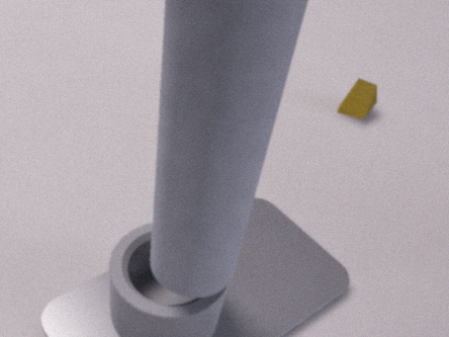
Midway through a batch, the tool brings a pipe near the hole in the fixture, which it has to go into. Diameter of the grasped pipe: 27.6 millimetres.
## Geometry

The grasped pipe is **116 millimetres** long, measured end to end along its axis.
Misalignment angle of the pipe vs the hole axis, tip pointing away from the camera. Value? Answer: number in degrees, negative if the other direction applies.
0

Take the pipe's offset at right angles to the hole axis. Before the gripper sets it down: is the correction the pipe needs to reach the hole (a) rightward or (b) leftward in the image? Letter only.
b

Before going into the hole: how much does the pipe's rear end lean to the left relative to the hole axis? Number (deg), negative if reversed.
1

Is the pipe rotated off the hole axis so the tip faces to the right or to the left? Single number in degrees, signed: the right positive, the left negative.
1

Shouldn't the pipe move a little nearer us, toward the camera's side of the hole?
No

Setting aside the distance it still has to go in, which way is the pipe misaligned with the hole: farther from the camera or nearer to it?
Nearer
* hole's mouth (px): x=170, y=265
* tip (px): x=192, y=262
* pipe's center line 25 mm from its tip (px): x=201, y=209
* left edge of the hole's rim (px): x=128, y=258
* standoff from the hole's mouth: 5.6 mm
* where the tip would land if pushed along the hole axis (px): x=190, y=272
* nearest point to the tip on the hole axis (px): x=171, y=255
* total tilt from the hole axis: 1 degree
